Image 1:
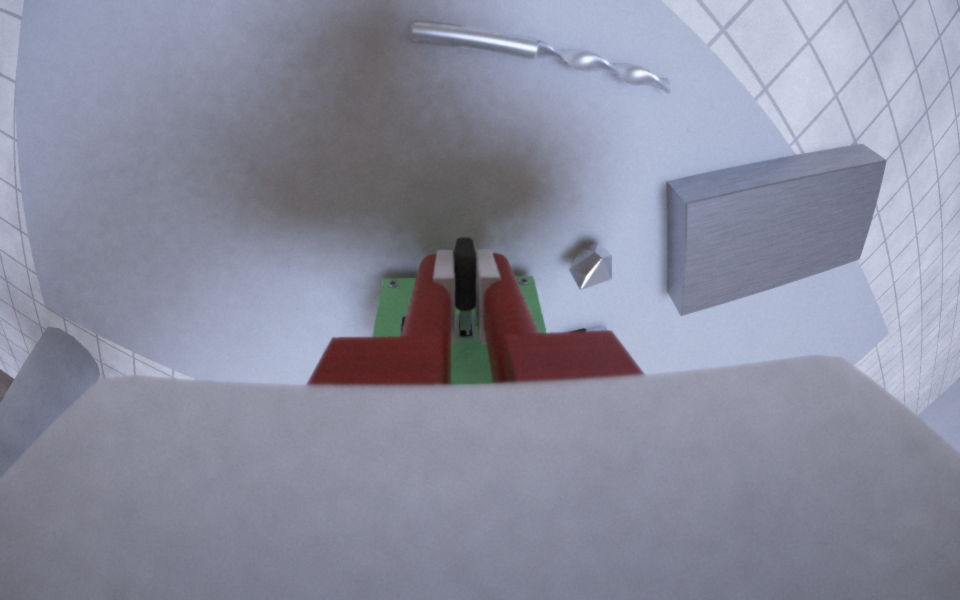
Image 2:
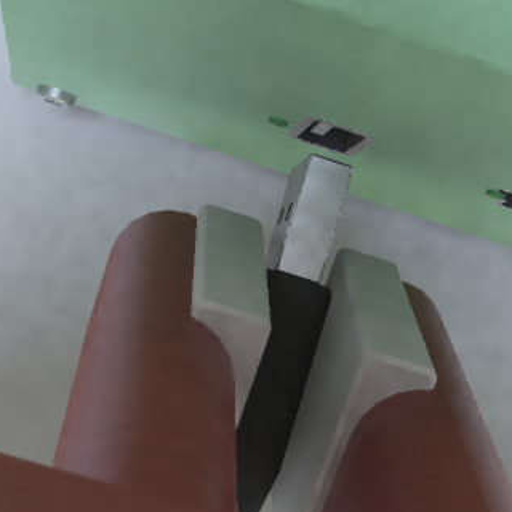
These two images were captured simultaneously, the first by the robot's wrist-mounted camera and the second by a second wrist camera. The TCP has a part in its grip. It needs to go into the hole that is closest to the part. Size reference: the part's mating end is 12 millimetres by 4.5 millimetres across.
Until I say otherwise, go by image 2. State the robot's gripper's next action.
It's lined up and straight, so push it straight in.
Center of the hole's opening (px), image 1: (465, 325)
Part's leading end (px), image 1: (465, 319)
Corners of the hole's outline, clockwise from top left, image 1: (458, 314), (471, 314), (472, 336), (459, 336)
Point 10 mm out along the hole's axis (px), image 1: (465, 307)
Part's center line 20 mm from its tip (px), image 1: (465, 282)
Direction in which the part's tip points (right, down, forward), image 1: [-0.02, 0.74, 0.67]
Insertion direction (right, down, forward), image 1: [-0.02, 0.74, 0.67]
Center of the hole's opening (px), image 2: (330, 137)
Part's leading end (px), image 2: (322, 166)
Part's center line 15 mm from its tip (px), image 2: (279, 309)
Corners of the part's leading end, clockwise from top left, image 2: (292, 166), (310, 152), (354, 166), (333, 179)
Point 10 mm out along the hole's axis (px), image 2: (301, 232)
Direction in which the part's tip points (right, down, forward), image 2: [0.28, -0.96, 0.01]
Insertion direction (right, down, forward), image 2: [0.29, -0.96, 0.01]
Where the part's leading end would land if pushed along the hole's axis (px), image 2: (331, 137)
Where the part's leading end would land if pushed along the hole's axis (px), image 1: (465, 324)
